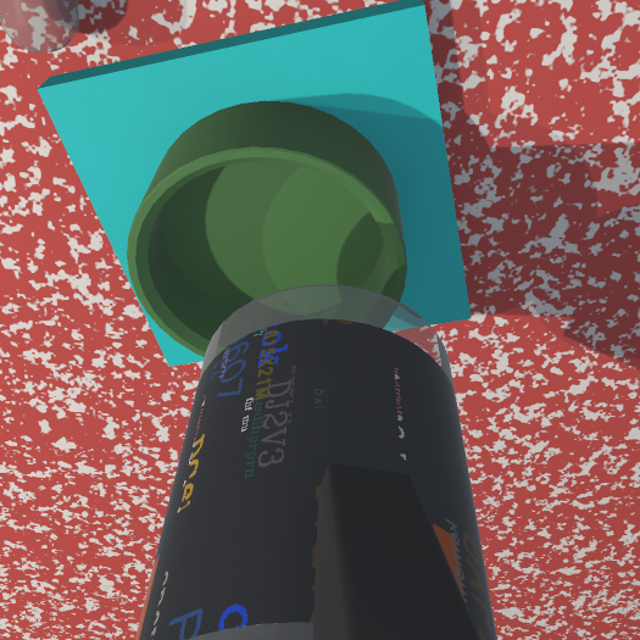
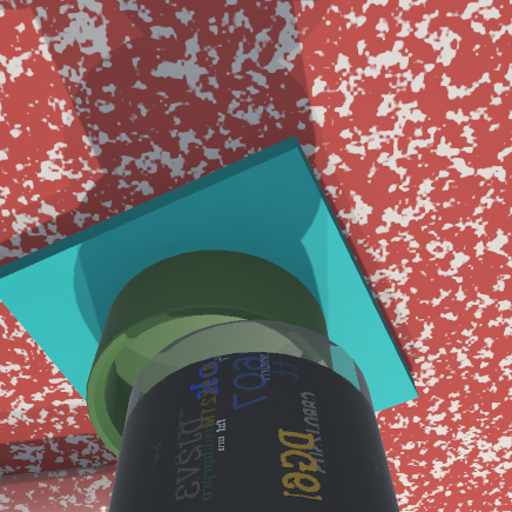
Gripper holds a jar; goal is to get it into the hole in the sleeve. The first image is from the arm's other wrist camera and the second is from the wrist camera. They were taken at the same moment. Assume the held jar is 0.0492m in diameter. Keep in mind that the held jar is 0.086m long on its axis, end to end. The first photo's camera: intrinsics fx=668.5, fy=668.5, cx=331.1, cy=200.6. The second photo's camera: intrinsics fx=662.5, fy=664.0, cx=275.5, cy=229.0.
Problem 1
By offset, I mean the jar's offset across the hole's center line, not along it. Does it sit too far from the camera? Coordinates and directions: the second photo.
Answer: No.

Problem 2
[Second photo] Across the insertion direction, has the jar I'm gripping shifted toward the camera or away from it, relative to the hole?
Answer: It has shifted toward the camera.

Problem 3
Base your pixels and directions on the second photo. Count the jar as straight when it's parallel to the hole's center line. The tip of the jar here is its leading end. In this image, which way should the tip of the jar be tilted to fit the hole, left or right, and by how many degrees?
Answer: Right, 2 degrees

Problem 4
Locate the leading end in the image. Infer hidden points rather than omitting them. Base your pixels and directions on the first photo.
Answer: (327, 371)

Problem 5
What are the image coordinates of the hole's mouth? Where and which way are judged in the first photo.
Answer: (267, 273)

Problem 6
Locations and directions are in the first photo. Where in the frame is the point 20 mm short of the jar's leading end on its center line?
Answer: (324, 456)

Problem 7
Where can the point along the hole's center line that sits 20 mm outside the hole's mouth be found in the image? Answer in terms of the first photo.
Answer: (257, 337)

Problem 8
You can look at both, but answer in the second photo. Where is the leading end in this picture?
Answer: (250, 408)

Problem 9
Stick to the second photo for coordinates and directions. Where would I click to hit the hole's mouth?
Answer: (212, 407)

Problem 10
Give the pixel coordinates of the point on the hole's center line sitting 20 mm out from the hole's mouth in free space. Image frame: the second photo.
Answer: (207, 475)

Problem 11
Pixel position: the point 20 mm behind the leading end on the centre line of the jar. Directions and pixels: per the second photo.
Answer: (253, 490)

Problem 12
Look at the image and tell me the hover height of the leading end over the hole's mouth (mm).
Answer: 16.2 mm

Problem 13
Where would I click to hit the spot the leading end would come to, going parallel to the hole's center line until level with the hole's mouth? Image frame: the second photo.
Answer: (250, 356)

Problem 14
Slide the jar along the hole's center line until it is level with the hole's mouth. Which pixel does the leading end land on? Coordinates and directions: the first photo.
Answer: (328, 318)
